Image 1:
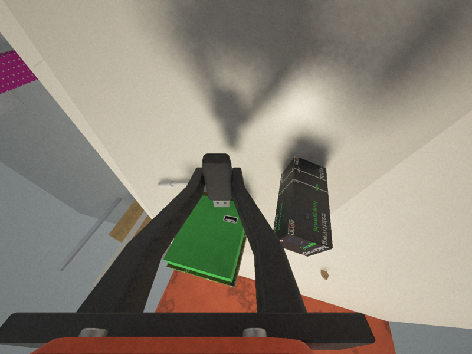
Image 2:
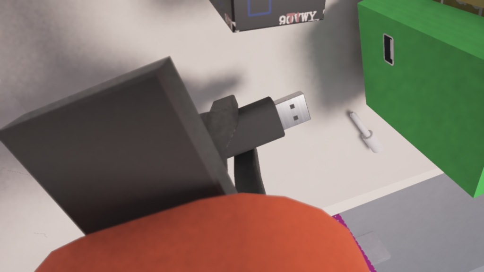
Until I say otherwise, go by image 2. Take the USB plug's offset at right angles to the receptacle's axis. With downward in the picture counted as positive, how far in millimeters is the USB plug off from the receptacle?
+5.7 mm

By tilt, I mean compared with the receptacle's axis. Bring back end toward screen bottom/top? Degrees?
Toward screen bottom, 4°

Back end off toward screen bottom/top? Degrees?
Toward screen top, 4°

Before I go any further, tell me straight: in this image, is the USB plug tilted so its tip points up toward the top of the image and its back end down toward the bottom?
No

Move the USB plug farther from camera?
Yes
